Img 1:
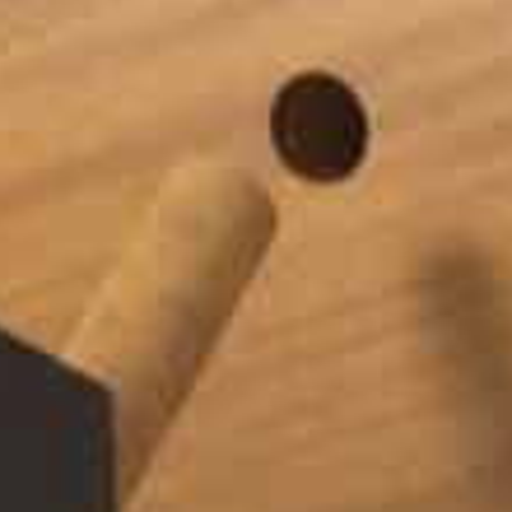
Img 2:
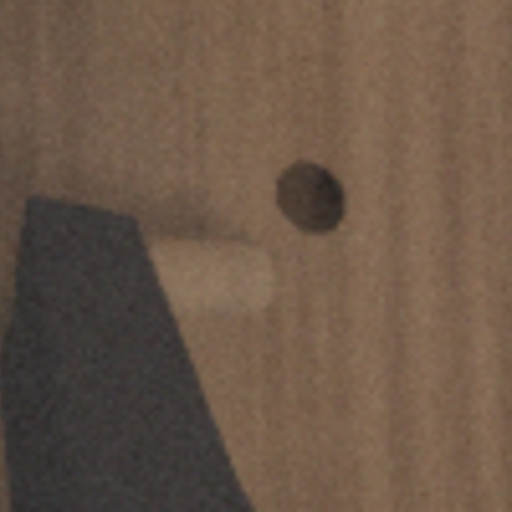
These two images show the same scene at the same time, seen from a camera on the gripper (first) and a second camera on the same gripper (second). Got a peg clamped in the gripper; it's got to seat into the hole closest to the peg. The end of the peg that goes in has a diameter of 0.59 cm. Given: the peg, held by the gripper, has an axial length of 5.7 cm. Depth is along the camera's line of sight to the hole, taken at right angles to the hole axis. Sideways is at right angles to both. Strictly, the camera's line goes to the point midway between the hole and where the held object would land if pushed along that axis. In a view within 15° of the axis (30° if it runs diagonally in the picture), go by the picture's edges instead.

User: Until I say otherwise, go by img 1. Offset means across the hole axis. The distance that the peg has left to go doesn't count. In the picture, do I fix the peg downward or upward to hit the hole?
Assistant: Fix it upward in the picture.

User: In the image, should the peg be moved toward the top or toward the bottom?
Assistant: Top

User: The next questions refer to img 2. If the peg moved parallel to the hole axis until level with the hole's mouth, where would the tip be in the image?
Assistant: (279, 211)

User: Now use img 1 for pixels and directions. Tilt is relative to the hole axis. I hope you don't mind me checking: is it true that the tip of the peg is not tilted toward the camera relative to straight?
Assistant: No

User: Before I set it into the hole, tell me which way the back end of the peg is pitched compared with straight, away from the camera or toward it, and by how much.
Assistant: Away from the camera by 7°

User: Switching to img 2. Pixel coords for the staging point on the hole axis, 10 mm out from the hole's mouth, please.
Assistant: (294, 236)

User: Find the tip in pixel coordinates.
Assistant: (251, 273)

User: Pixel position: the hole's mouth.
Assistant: (310, 197)

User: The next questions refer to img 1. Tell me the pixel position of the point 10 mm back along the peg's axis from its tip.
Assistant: (154, 325)

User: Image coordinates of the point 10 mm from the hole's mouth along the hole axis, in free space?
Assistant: (235, 142)

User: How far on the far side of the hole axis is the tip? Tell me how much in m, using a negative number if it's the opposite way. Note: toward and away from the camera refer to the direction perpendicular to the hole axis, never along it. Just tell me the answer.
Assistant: -0.0019

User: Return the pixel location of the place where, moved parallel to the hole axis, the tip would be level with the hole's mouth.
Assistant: (359, 168)

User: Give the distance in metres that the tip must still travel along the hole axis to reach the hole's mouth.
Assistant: 0.0156 m

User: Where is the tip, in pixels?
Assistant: (228, 195)

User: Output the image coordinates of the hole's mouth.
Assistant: (318, 128)
